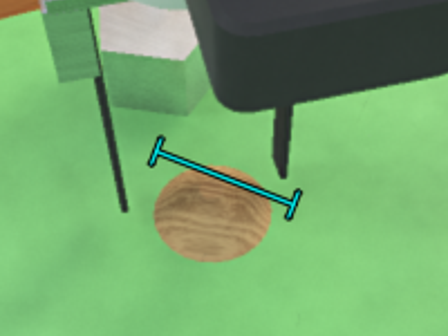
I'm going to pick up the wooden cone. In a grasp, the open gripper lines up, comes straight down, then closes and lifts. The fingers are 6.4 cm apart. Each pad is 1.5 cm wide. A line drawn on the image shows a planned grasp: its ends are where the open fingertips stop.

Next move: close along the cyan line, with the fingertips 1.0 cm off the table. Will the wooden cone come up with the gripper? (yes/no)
no
